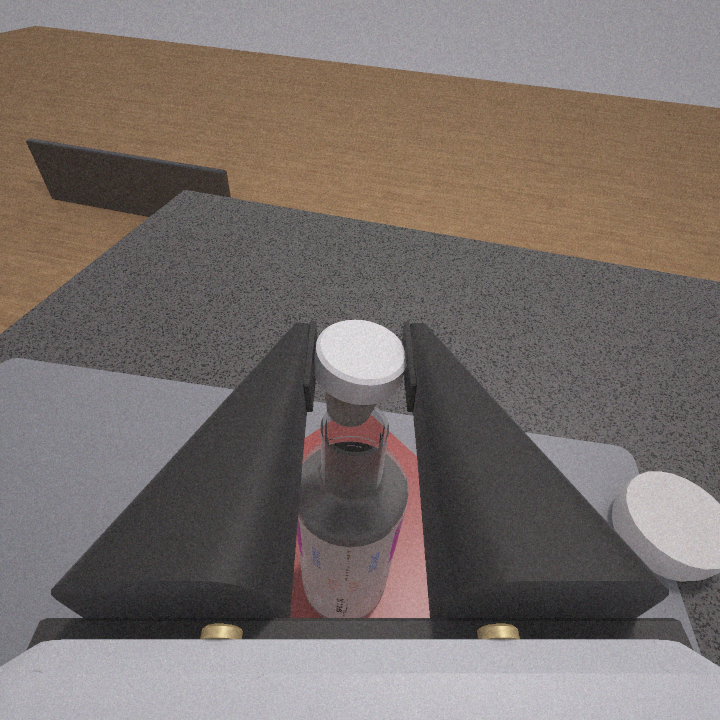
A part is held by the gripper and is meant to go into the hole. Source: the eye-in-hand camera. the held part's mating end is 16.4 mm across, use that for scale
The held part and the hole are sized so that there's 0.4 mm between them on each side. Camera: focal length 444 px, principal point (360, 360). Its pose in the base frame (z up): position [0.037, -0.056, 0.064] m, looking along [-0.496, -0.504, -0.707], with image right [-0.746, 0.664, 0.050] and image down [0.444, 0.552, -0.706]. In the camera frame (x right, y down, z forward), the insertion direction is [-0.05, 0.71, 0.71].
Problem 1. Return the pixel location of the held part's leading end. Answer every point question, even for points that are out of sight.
(348, 409)

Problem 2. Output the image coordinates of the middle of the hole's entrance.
(354, 426)

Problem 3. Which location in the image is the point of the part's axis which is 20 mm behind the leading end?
(360, 359)

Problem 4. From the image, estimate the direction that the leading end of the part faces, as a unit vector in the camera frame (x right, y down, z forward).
[-0.17, 0.70, 0.69]

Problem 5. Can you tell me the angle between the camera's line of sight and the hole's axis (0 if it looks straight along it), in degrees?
36°

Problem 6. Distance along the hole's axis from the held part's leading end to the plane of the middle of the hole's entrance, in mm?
4.6 mm

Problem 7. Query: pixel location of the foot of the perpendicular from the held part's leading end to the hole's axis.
(355, 416)

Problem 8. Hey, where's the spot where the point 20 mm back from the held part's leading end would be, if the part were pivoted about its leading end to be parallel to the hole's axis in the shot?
(350, 359)

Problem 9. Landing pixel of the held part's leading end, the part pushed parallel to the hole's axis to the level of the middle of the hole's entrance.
(347, 419)

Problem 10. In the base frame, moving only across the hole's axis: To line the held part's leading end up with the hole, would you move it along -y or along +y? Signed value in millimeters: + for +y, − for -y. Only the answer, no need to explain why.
+3.3

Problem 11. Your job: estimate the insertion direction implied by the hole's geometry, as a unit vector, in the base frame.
[0.00, 0.00, -1.00]

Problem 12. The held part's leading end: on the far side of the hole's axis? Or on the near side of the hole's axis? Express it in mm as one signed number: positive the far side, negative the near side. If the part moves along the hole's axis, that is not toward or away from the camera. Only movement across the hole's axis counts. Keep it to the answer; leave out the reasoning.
+2.5

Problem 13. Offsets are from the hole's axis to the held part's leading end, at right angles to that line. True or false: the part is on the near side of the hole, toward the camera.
False

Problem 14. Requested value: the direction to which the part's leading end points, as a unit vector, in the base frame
[0.09, -0.07, -0.99]

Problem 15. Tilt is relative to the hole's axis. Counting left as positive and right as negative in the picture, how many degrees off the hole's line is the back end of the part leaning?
-7°

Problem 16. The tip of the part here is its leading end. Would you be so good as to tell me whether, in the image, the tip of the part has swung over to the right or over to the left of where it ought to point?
It has swung 7° over to the left.

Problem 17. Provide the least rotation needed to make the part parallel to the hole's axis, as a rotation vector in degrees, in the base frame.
[4, 5, 0]

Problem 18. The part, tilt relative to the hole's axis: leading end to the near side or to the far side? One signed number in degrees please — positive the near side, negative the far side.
+1
